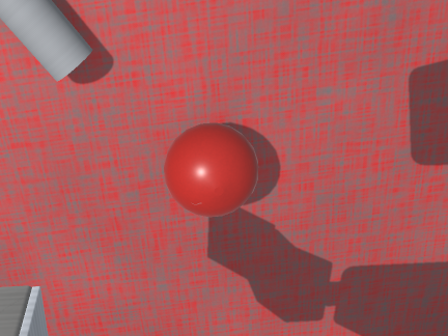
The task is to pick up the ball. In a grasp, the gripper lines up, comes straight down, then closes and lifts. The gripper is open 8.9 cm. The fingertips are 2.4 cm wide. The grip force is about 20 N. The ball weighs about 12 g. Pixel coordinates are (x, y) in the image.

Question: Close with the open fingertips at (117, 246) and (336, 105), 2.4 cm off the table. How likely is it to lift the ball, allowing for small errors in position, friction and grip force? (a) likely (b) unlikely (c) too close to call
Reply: c
